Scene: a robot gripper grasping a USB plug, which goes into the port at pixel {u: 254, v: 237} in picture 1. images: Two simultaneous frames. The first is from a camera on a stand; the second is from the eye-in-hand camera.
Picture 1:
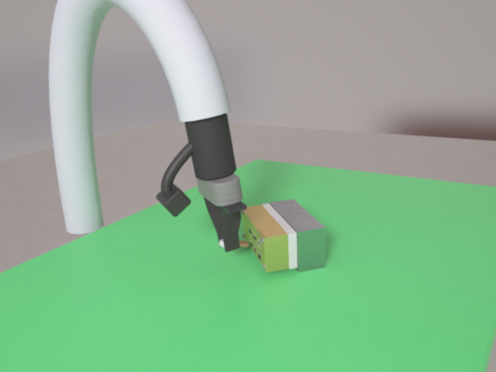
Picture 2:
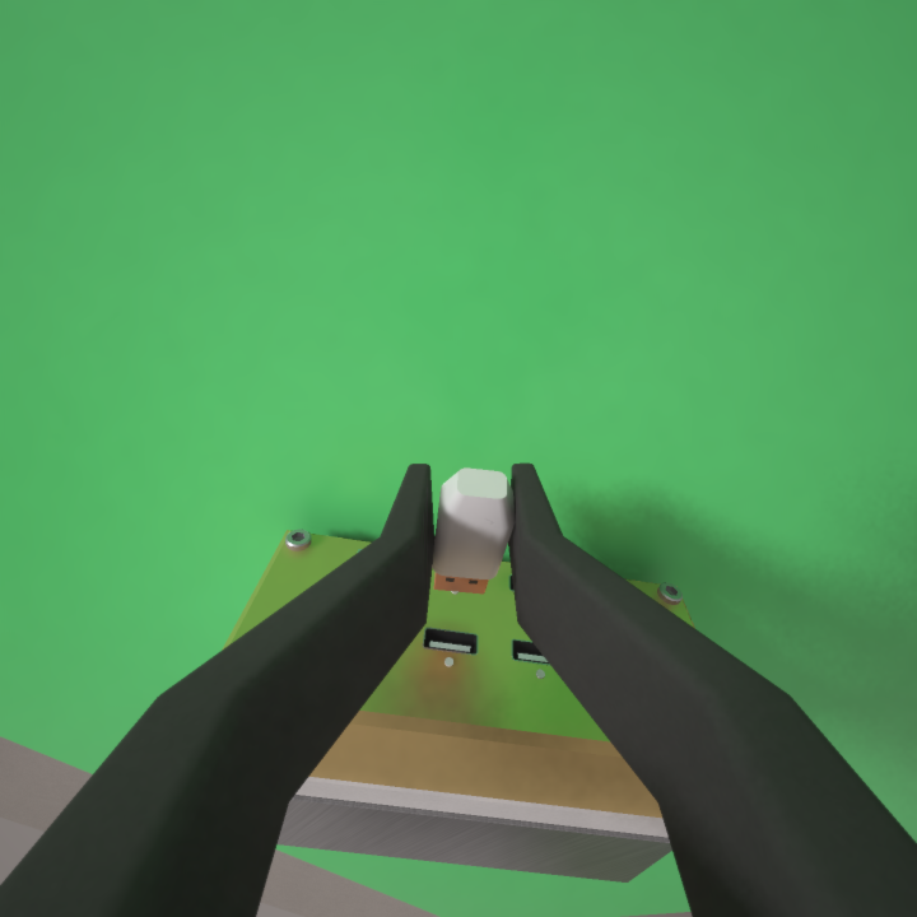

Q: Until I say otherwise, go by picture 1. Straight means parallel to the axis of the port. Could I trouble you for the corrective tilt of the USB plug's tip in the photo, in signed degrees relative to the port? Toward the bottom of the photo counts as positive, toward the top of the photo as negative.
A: -10°
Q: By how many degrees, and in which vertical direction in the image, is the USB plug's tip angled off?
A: 10° down
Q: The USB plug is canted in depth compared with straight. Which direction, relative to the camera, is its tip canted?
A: Away from the camera
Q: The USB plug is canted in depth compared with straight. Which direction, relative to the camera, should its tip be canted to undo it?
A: Toward the camera
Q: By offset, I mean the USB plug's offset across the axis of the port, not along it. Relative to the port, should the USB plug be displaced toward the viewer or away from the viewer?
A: Toward the viewer
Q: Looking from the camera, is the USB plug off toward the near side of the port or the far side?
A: Far side
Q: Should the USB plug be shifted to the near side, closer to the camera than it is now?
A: Yes
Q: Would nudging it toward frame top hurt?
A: No
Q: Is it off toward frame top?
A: No
